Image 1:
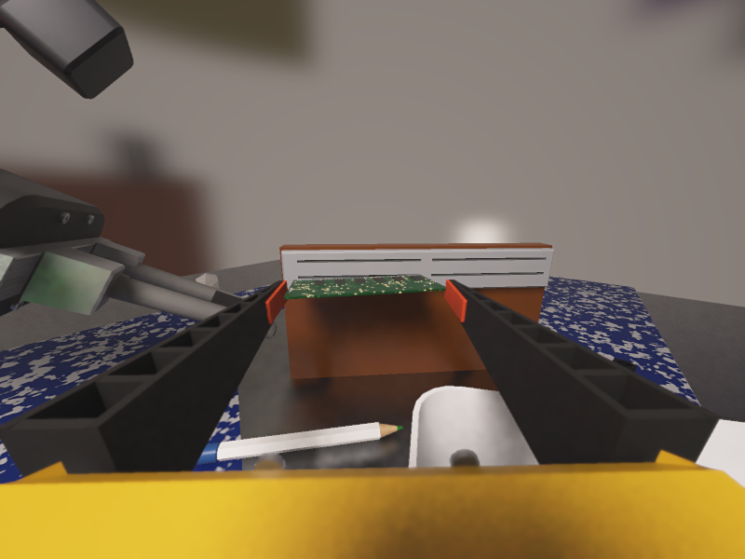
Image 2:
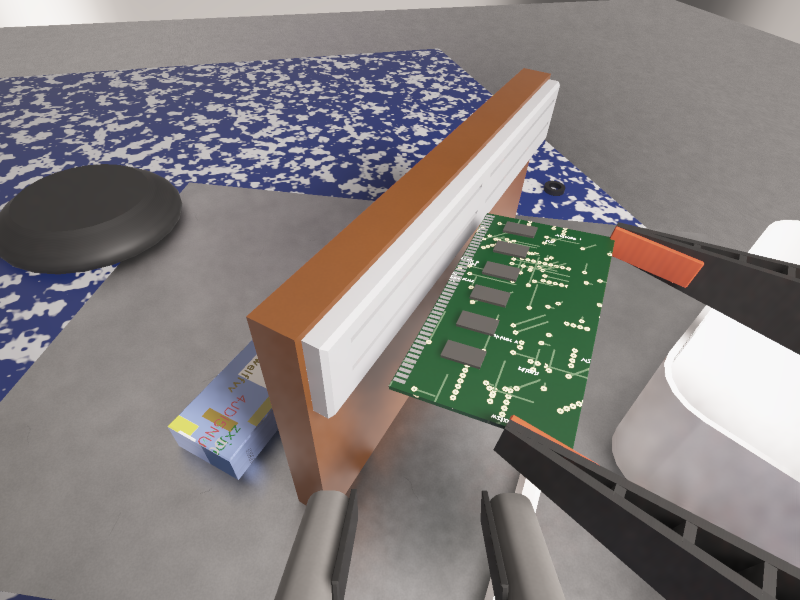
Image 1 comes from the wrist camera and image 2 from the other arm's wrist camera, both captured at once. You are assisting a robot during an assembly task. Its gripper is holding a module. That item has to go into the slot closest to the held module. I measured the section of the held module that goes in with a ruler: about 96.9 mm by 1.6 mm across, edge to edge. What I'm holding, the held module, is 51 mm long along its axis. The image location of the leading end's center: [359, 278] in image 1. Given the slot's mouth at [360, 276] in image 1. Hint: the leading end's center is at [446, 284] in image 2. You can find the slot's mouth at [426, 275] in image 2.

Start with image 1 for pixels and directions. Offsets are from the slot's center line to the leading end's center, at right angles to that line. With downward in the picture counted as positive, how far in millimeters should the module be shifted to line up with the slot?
+1.0 mm

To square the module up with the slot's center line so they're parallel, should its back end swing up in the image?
no

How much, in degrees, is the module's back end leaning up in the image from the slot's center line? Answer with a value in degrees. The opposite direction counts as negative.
4.9

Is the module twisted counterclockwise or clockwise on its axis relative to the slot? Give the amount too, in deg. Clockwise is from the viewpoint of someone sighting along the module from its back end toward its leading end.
counterclockwise, 0.5 deg

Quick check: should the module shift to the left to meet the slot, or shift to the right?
It should shift to the right.

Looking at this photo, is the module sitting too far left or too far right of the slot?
It's sitting too far left.

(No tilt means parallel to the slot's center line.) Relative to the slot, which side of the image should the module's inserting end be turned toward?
Right

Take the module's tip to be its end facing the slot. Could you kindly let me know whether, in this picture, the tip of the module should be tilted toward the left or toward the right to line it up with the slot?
The tip should be tilted toward the right.
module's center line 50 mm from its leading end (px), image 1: [370, 293]
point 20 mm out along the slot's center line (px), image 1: [361, 283]
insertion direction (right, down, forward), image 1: [-0.09, -0.26, 0.96]
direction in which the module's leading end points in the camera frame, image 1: [-0.17, -0.18, 0.97]
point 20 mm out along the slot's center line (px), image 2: [476, 295]
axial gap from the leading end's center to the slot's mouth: 0.88 cm
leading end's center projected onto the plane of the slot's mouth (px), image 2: [424, 275]
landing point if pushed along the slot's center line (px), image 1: [358, 275]
